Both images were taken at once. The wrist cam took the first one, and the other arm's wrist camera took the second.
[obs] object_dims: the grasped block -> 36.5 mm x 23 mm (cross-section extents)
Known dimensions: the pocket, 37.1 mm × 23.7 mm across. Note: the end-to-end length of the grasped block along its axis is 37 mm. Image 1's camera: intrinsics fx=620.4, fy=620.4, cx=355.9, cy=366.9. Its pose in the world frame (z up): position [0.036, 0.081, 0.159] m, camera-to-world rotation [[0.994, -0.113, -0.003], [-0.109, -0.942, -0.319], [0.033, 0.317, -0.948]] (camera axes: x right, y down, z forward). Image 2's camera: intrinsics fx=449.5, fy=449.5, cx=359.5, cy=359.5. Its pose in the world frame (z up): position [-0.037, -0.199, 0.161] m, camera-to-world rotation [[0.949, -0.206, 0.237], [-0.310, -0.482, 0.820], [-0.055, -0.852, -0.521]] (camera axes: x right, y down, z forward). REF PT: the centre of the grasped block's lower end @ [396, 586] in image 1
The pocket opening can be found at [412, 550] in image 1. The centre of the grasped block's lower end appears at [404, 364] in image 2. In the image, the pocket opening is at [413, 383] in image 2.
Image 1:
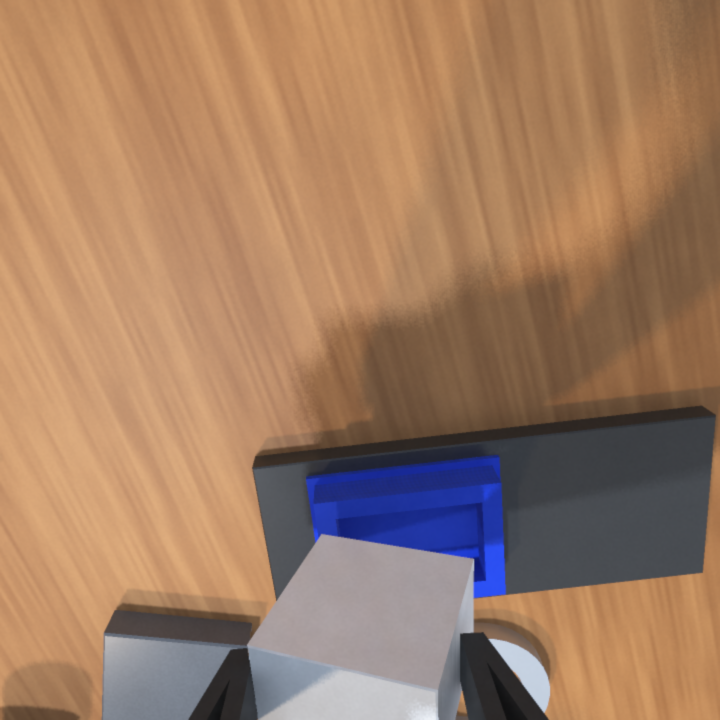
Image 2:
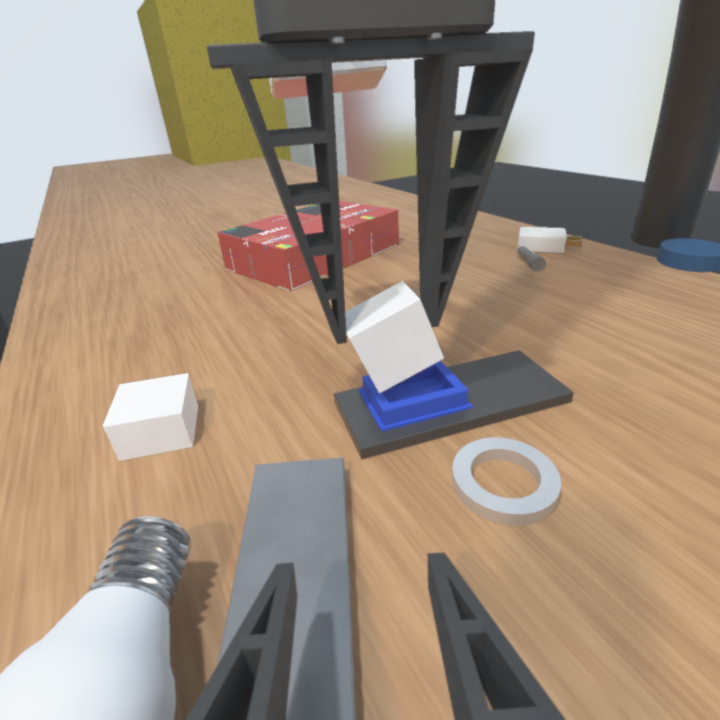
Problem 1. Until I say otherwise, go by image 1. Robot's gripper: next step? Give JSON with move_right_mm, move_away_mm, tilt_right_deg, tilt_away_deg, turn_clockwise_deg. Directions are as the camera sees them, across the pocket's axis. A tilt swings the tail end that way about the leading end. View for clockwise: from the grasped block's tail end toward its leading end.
{"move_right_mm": 5.4, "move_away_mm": 0.4, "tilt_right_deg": 21, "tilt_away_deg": 2, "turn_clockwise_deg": -3}
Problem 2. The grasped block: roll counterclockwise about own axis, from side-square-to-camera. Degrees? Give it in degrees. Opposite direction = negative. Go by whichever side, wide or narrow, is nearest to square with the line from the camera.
21
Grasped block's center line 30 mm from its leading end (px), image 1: [354, 685]
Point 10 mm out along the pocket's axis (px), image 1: [417, 575]
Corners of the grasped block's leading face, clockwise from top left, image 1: [322, 533], [474, 558], [473, 640], [328, 610]
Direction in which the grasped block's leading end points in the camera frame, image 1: [0.33, -0.33, 0.88]
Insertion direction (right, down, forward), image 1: [-0.03, -0.32, 0.95]
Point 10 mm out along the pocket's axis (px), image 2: [413, 367]
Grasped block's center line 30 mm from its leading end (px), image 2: [382, 319]
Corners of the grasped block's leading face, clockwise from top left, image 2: [367, 369], [426, 337], [444, 358], [379, 393]
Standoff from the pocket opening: 13 mm
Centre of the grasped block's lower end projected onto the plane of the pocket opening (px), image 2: [404, 385]
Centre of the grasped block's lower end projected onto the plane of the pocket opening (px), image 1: [391, 552]
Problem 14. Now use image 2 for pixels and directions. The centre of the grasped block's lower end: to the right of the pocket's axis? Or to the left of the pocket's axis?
Left
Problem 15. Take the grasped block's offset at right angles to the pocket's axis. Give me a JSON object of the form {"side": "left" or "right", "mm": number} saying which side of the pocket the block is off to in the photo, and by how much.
{"side": "left", "mm": 5}
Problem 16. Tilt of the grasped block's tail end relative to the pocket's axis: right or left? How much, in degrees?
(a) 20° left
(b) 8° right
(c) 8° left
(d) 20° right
a
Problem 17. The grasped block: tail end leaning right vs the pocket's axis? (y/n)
No
